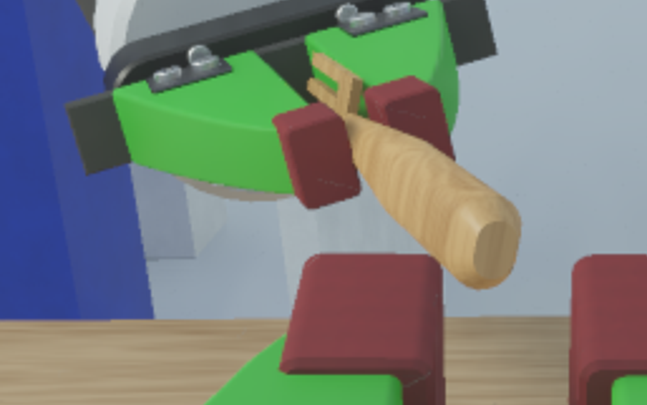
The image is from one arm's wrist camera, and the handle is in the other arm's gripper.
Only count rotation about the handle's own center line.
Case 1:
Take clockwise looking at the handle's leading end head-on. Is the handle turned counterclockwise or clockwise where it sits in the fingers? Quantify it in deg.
Clockwise, 25 degrees
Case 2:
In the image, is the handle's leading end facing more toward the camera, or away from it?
Toward
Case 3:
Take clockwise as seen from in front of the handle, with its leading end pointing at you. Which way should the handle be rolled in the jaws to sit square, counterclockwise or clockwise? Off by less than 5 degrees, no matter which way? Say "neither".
Counterclockwise
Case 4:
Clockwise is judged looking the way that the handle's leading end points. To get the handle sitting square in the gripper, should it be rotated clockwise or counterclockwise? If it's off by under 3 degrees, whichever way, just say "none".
Clockwise
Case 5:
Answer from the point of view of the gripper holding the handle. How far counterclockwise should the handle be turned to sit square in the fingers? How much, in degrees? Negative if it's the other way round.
-25
